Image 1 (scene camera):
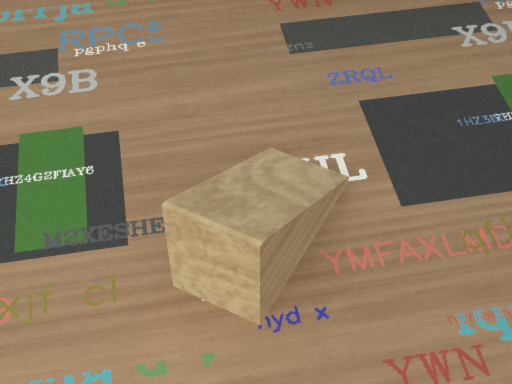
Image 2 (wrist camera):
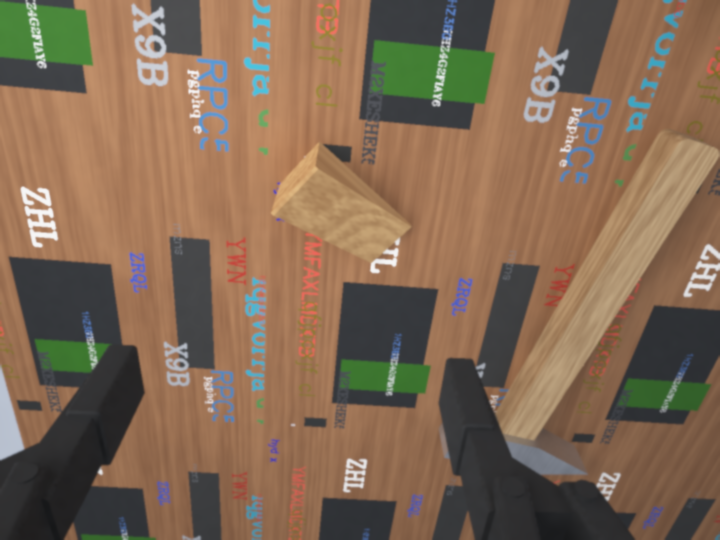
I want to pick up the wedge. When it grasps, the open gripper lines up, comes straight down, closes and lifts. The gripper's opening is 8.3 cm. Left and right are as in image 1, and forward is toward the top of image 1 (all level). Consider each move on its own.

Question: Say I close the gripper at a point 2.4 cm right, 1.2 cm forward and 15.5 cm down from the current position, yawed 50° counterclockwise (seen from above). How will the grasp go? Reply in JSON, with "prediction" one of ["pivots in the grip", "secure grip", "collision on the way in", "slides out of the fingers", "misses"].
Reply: {"prediction": "misses"}

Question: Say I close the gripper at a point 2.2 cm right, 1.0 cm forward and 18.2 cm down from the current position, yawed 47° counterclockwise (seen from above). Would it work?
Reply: Yes.

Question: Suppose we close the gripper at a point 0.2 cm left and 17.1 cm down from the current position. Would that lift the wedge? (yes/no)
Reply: no

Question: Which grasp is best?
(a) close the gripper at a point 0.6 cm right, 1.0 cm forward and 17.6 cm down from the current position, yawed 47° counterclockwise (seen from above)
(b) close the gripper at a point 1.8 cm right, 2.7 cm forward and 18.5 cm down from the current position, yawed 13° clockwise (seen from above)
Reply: (a)

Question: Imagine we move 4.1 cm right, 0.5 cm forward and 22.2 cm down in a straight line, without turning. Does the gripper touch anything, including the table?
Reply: Yes

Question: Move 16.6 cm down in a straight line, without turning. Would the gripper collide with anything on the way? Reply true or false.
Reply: false

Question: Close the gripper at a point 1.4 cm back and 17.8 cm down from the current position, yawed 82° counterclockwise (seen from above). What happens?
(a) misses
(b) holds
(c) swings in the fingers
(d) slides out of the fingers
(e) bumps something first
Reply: d

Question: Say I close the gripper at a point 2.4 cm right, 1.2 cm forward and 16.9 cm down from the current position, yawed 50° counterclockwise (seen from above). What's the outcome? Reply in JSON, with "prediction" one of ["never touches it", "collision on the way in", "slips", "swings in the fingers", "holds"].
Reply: {"prediction": "holds"}

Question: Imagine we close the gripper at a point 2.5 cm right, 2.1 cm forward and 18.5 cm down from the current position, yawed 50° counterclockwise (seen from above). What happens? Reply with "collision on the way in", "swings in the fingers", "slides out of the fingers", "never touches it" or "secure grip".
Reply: secure grip

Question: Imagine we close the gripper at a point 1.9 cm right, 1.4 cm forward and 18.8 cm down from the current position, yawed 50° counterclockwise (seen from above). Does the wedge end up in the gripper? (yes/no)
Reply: yes

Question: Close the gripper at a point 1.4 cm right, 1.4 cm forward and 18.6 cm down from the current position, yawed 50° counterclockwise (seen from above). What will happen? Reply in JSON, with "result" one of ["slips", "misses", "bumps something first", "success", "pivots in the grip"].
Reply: {"result": "success"}

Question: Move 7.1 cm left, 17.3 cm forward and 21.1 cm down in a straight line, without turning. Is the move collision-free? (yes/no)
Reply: no
